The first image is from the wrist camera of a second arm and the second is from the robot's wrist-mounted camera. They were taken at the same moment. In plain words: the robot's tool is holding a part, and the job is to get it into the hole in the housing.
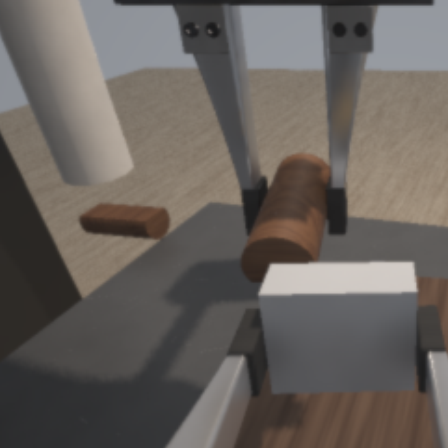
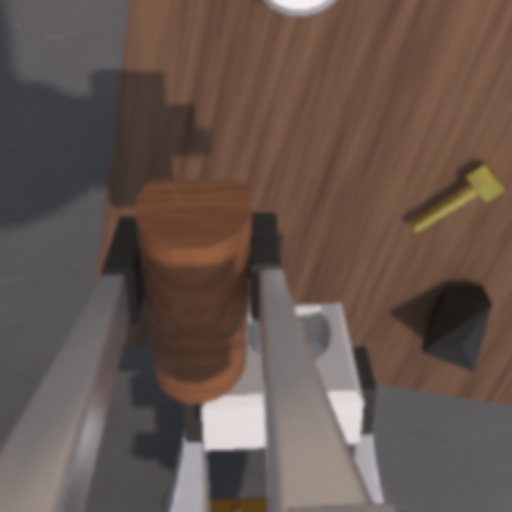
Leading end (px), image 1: [278, 266]
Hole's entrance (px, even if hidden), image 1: [356, 324]
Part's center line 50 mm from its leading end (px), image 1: [299, 196]
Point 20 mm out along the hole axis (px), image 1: [358, 294]
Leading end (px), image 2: [200, 356]
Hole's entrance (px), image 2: [288, 327]
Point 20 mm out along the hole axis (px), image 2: [289, 283]
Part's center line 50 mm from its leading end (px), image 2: [196, 248]
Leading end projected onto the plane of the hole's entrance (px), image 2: [201, 379]
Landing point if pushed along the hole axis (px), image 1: [273, 280]
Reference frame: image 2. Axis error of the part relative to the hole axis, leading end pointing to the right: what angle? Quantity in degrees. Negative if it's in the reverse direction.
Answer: -2
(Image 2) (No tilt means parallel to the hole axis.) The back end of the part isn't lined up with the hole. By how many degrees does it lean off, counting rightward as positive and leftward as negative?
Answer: +2°
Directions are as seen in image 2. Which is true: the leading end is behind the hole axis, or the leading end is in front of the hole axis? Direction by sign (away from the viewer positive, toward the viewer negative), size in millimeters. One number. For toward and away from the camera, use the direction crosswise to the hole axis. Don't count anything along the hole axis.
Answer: -20.0
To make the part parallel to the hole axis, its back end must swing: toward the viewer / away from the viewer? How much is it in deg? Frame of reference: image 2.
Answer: Away, 11 degrees
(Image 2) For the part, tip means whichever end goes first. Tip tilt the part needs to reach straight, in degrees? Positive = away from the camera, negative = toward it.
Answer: -11°
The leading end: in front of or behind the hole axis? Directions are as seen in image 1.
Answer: In front
